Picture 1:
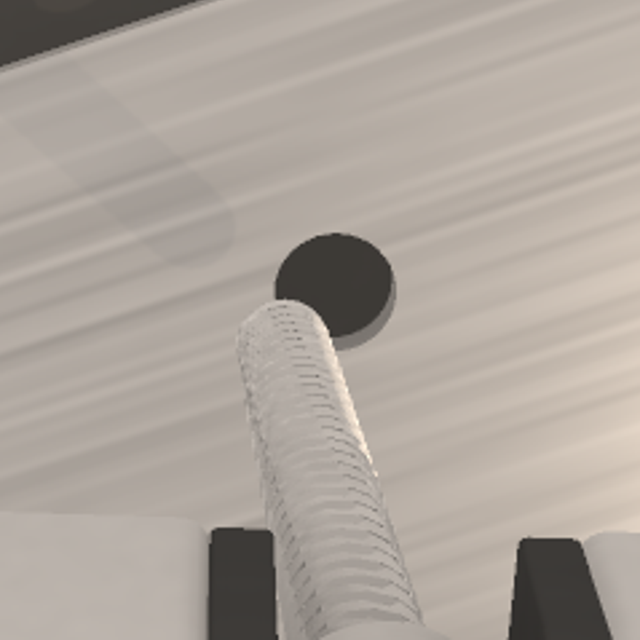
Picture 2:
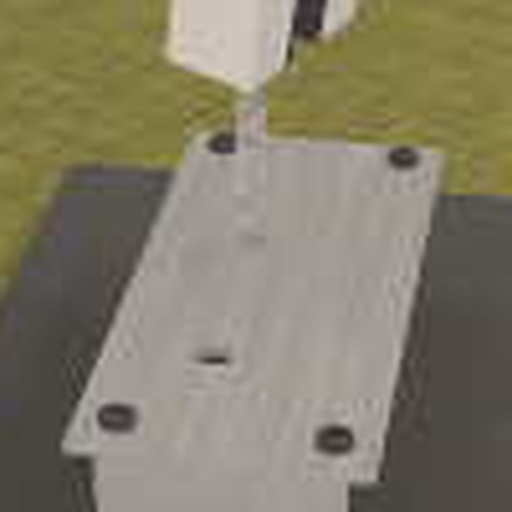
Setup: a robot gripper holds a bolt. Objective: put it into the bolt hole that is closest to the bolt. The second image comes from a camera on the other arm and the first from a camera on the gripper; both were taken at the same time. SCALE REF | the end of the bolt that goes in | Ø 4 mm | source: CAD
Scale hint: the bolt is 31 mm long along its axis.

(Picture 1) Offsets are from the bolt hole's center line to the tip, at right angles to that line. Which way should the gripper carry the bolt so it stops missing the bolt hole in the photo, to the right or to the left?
It should carry it to the right.
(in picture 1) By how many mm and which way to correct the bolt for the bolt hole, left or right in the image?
3 mm right
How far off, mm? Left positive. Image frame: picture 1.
3 mm
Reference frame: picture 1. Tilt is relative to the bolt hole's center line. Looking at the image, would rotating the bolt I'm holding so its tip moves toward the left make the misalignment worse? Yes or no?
Yes
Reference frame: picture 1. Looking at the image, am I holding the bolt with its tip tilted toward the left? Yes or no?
Yes
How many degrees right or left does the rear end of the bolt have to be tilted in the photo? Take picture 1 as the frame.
2.4° left.
